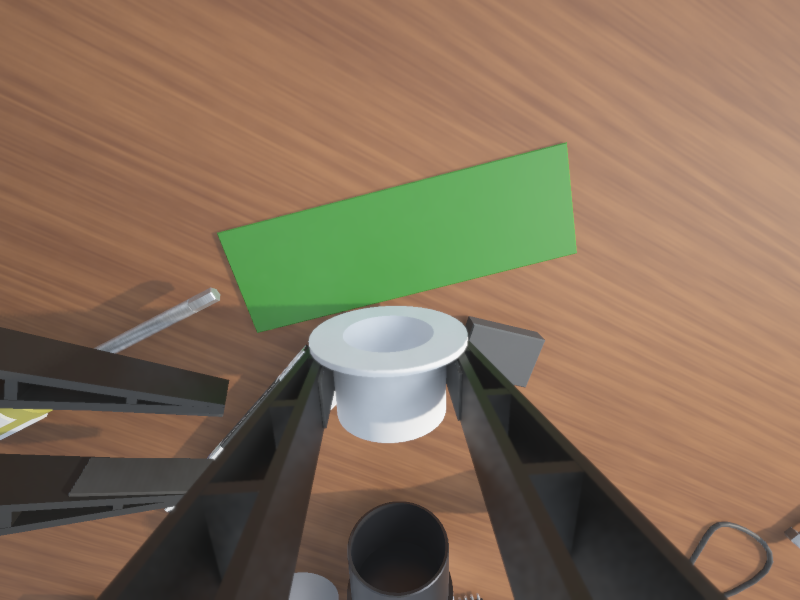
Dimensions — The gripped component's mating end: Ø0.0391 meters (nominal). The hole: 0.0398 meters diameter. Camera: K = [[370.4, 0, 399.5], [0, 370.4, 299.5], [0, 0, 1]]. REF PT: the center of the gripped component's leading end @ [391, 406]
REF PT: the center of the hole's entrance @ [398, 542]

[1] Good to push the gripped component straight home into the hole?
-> Yes. It's lined up and straight, so guide it straight in.

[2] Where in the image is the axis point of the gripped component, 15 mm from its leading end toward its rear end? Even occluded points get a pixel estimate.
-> [390, 369]

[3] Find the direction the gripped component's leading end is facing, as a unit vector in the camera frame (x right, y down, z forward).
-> [0.03, 0.95, 0.32]

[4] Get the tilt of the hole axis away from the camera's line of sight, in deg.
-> 38

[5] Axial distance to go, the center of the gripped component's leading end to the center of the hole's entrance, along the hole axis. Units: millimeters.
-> 66.8 mm

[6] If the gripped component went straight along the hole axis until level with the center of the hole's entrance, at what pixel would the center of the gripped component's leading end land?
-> [398, 542]

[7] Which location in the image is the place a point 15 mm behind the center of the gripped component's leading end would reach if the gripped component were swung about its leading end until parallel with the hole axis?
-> [390, 369]
